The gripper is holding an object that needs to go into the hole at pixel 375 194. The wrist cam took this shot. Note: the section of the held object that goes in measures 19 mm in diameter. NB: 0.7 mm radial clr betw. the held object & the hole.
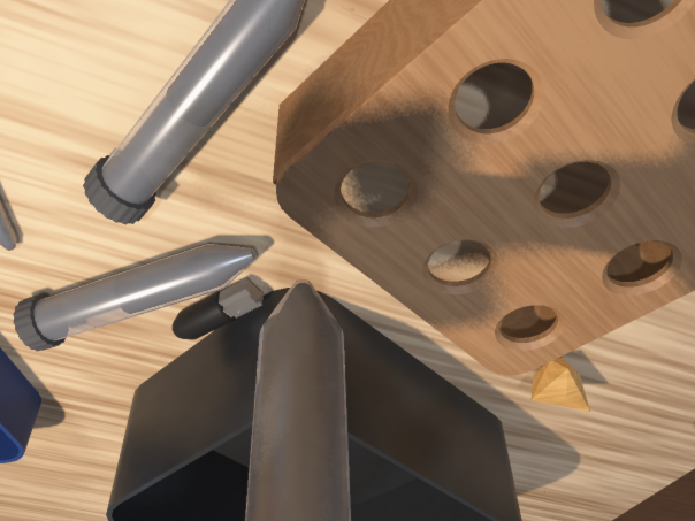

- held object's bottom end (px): (302, 286)
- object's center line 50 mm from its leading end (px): (299, 464)
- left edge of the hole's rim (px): (340, 196)
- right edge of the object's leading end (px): (312, 286)
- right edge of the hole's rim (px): (410, 193)
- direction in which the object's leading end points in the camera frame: [0.00, -0.72, 0.69]
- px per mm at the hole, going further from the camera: 2.8
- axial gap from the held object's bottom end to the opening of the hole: 43.9 mm
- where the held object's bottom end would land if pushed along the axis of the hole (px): (305, 178)
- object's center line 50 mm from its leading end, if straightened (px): (296, 468)
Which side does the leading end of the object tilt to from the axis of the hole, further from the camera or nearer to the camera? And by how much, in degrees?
further, 2 degrees
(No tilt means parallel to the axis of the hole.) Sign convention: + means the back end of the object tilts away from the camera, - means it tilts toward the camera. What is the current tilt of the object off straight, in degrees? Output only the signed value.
-2
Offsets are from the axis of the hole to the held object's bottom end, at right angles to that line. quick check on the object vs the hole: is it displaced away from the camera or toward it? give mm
toward the camera, 6.7 mm
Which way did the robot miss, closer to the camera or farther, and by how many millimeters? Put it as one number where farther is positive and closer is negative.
-6.7 mm
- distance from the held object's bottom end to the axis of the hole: 21.1 mm
